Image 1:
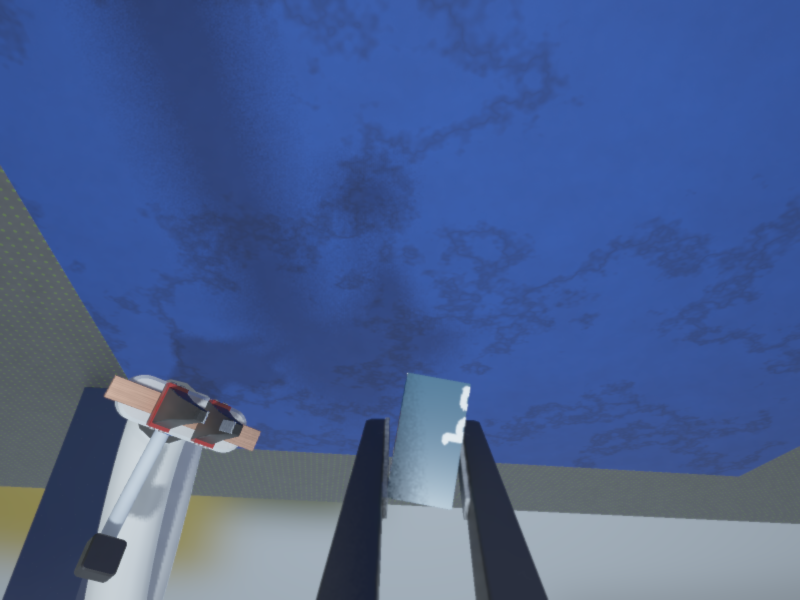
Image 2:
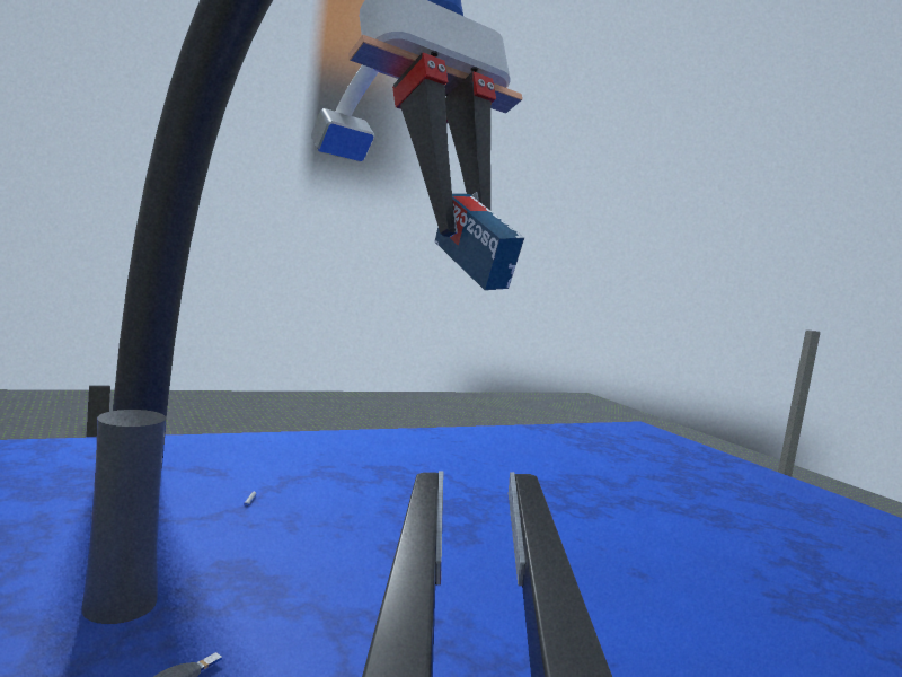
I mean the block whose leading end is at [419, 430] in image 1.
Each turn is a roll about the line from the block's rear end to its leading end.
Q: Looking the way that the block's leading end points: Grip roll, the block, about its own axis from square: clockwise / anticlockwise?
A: Clockwise
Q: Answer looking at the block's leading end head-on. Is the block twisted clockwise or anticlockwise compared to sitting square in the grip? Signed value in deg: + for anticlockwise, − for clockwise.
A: 9
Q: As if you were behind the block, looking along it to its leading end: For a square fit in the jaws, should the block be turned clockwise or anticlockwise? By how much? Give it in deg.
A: 9 degrees anticlockwise
